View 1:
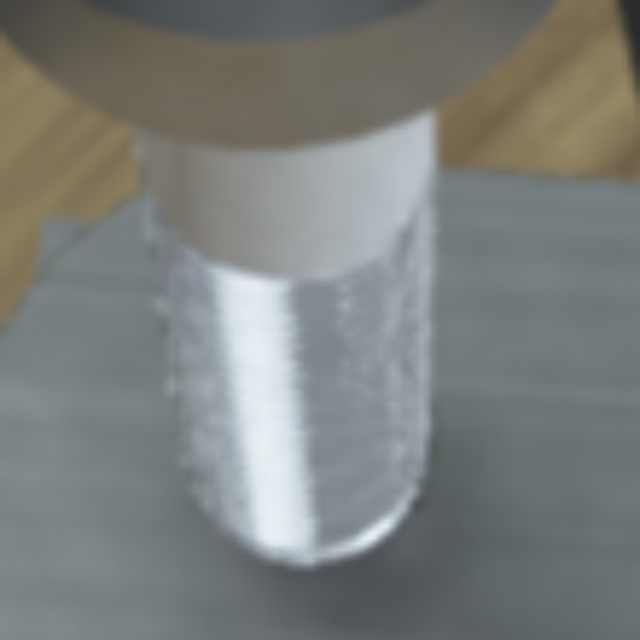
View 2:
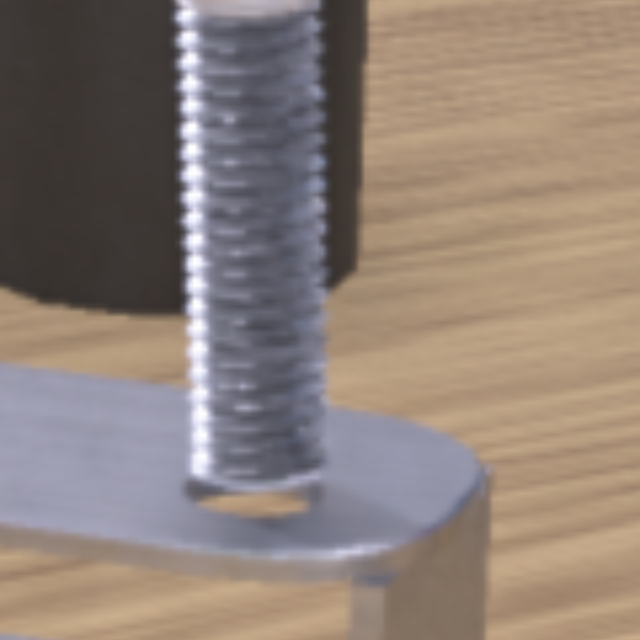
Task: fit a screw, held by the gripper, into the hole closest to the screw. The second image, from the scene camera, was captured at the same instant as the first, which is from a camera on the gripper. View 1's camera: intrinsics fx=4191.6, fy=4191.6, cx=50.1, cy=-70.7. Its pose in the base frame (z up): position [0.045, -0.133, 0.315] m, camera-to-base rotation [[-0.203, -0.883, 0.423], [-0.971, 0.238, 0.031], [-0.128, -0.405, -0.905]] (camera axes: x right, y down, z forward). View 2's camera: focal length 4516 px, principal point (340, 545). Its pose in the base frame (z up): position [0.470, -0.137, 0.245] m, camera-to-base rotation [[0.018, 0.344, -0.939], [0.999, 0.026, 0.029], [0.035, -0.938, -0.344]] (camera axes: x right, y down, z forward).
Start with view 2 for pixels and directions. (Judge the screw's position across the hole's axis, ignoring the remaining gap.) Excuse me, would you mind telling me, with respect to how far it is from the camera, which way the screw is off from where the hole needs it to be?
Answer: Too far from the camera

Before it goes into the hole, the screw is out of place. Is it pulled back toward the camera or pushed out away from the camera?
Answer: Pushed out

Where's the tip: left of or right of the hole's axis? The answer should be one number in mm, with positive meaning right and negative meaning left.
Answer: 0.6

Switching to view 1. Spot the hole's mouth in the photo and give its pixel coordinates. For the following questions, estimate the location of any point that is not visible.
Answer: (314, 441)

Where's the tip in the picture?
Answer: (304, 447)

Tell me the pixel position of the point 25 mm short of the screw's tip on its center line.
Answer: (293, 275)

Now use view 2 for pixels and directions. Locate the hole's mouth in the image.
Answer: (254, 490)

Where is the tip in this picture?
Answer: (261, 471)

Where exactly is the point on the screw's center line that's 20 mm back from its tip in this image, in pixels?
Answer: (255, 244)

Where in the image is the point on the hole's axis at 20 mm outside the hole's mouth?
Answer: (261, 265)

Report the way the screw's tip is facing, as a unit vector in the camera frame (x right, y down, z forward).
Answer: [0.02, 0.94, 0.34]

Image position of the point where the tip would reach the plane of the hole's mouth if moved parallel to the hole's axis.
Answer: (261, 488)

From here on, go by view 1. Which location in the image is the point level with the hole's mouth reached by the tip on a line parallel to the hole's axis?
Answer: (306, 457)
